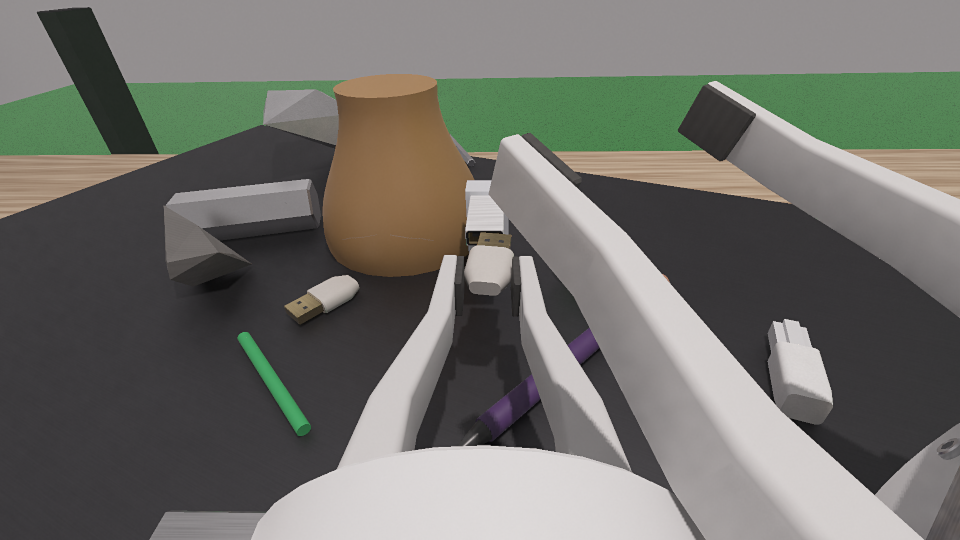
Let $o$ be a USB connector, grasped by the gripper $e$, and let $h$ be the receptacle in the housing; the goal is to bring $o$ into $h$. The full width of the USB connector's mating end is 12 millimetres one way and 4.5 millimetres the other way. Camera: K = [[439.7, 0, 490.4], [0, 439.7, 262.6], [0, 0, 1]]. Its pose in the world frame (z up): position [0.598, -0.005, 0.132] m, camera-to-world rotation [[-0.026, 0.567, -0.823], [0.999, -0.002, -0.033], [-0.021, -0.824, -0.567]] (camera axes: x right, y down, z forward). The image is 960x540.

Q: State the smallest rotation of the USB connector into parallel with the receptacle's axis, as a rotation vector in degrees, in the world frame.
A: [0, 0, 6]
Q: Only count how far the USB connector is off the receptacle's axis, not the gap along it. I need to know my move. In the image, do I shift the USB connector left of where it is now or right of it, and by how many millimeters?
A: Left of it, 4.4 mm
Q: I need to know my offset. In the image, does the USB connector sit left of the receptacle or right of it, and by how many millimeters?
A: Right of it, 4.4 mm
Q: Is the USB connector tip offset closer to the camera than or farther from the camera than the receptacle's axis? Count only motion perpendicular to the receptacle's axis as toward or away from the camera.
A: Closer
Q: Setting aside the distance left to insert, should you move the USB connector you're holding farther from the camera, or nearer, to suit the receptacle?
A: Farther
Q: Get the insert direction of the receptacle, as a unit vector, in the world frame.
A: [-1.00, 0.00, 0.00]
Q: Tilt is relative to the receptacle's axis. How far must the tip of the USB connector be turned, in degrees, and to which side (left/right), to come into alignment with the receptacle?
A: 5.5 degrees, left
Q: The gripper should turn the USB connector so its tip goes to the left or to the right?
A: So the tip goes to the left.
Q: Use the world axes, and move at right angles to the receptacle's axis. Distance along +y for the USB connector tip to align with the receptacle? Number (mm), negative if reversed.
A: -4.6
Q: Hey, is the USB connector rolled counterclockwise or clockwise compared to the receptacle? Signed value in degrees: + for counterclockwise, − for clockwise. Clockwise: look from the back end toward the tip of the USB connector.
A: -2.1
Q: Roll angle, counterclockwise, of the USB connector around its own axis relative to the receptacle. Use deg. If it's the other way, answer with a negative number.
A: -2.1
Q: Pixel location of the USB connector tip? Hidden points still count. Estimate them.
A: x=495, y=238
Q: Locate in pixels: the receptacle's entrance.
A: x=484, y=238
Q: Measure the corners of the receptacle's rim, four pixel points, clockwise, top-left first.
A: x=468, y=232, x=500, y=232, x=500, y=243, x=469, y=243
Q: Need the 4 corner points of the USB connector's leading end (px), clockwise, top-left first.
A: x=480, y=231, x=511, y=234, x=511, y=244, x=480, y=241
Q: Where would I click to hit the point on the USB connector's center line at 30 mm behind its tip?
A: x=485, y=285
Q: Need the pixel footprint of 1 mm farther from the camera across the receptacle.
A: 2.2
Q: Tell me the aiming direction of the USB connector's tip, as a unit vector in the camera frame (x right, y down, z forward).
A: [0.12, -0.56, 0.82]
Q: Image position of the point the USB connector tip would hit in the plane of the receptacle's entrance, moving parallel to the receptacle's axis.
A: x=496, y=232
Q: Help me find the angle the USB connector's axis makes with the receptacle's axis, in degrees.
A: 5.5°
